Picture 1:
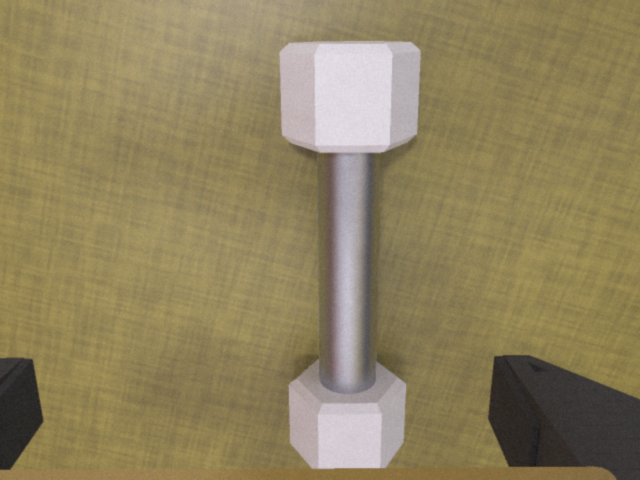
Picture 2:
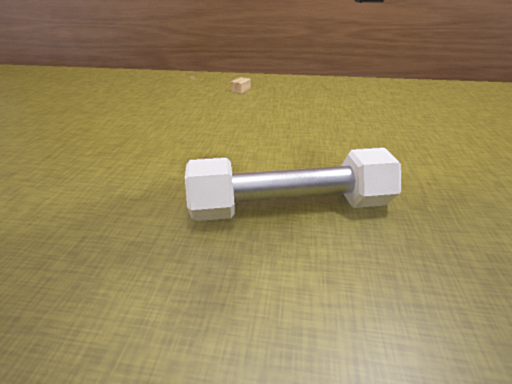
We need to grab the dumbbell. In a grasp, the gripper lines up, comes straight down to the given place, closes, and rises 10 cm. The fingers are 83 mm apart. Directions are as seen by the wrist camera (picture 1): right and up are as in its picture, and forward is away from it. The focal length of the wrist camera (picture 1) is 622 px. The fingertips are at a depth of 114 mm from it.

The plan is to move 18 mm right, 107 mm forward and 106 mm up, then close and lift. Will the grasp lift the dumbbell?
No
